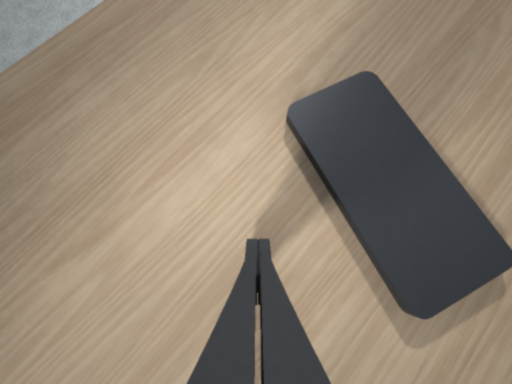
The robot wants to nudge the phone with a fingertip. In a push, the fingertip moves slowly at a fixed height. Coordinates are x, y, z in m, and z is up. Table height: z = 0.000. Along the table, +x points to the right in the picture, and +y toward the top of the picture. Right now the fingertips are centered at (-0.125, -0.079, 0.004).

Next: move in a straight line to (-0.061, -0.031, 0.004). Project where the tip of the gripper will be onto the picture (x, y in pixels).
(364, 168)

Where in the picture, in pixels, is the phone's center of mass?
(387, 179)

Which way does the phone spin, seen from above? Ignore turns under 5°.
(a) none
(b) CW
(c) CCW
b

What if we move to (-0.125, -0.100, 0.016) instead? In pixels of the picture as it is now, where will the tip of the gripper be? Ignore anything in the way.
(258, 296)
